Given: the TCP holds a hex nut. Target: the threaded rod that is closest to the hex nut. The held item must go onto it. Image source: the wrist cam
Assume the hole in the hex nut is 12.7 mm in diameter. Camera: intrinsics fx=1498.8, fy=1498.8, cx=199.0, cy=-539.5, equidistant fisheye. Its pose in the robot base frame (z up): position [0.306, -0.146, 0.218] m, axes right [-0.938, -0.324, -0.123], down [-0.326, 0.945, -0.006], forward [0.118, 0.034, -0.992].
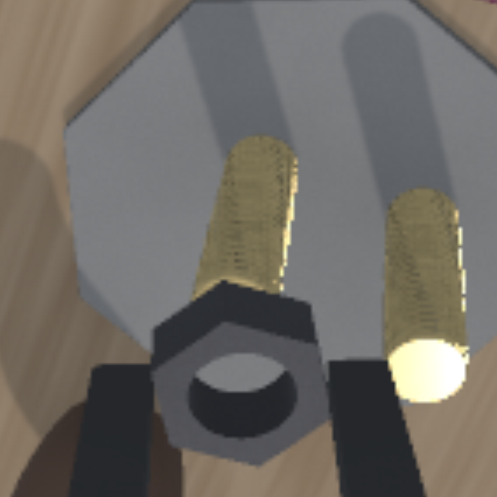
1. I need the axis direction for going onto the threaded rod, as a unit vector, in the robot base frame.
[0.00, 0.00, -1.00]
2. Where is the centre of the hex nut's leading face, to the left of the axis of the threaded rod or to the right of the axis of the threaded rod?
right
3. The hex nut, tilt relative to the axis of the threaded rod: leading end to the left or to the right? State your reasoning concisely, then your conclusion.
Leading end at x=239, y=351
10 mm back along its center line: x=242, y=395
If it were straight, that would be at x=230, y=396
The difference has a component of 11.6 px to the right
At about 8.67 px/mm, that's 11.6 / 8.67 = 1.3 mm
Its back end leans asin(1.3 / 10) = 7° that way, so its leading end points to the left
So: left
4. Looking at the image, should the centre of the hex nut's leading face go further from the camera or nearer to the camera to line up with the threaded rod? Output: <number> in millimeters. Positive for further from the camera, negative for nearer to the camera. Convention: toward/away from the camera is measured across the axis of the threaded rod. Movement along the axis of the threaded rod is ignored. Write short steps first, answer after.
Leading end at x=239, y=351, threaded rod at x=232, y=311
Gap along the axis ≈ 17.6 mm
Pushed straight on, it lands at x=252, y=281
Its miss has a component of 33.1 px nearer to the camera
Scale that way ≈ 6.11 px/mm
Offset = 33.1 / 6.11 = 5.4 mm
So: 5.4
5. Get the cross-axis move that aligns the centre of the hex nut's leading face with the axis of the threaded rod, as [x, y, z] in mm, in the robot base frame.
[0.8, 5.6, 0.0]
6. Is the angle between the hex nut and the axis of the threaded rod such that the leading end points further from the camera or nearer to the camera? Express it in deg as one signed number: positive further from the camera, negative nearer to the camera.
2
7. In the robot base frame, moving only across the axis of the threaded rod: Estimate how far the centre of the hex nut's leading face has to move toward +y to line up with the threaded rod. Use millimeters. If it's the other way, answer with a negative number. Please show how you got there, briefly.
Move to the right ≈ -1.8 mm, along [-0.98, -0.18, 0.00]
Move further from the camera ≈ 5.4 mm, along [-0.18, 0.98, 0.00]
y: -1.8 × -0.18 + 5.4 × 0.98 = 5.6 mm
So: 5.6
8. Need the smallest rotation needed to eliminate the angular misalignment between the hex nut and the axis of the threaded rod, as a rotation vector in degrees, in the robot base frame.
[-3, 7, 0]
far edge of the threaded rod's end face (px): x=226, y=344
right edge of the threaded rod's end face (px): x=275, y=318
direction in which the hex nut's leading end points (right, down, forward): [-0.01, 0.02, 1.00]
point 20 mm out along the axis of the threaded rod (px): x=215, y=393
